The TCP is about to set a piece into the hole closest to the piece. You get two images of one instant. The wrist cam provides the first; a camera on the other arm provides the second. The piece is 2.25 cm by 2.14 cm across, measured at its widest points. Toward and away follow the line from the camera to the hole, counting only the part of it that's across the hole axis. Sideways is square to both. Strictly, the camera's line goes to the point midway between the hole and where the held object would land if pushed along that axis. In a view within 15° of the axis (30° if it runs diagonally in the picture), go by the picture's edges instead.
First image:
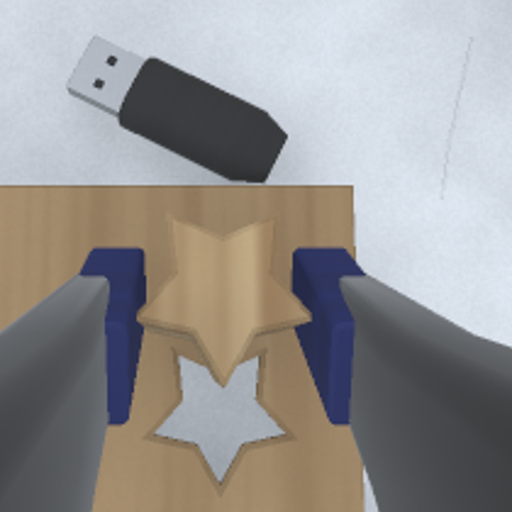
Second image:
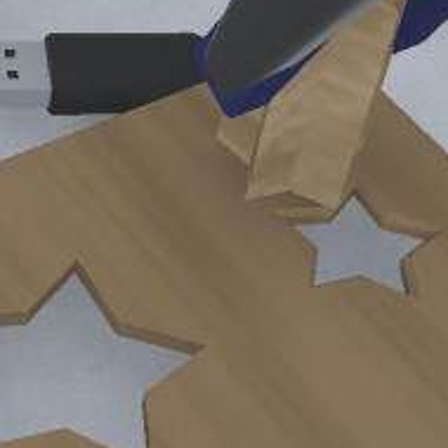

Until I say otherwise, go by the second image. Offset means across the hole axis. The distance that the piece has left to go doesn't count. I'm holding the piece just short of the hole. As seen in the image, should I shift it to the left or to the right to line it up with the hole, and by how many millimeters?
To the right, 13.9 mm
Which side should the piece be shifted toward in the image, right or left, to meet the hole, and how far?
Right, 13.9 mm
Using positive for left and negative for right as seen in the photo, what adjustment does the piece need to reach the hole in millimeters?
-13.9 mm
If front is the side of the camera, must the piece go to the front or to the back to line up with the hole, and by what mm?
To the front, 10.4 mm.
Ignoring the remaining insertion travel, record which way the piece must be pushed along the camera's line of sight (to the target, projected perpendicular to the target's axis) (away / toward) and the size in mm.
Toward, 10.4 mm
